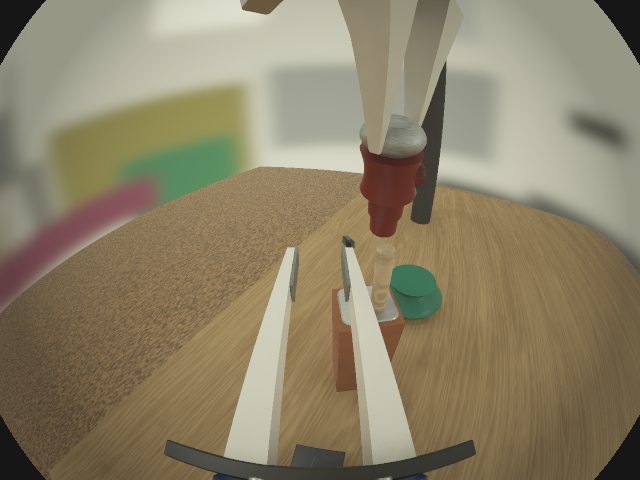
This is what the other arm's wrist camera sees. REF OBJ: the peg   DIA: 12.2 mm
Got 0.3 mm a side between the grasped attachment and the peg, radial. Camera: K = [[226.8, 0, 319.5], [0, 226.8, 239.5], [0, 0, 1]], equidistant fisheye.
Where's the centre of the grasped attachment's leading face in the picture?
(382, 227)
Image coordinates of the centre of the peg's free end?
(386, 247)
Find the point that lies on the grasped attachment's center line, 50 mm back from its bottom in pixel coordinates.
(391, 154)
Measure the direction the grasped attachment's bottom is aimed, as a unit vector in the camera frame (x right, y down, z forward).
[0.11, 0.63, 0.77]
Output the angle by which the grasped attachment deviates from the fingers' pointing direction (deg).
18 degrees
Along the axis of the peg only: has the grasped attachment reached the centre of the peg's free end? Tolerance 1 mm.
No
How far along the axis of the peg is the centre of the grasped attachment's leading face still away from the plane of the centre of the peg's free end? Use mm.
12.8 mm
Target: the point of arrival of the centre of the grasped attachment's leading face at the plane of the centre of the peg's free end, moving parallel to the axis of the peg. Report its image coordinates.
(381, 245)
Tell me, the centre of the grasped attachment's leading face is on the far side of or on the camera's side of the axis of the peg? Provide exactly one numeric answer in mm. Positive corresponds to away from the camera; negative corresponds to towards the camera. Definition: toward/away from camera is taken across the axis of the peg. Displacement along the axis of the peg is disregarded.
1.5
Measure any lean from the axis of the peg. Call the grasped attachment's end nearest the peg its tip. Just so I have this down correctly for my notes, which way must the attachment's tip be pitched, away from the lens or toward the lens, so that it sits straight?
Toward
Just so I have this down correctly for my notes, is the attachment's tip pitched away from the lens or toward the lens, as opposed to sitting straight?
Away
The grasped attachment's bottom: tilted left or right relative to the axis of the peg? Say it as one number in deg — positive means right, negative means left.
-2
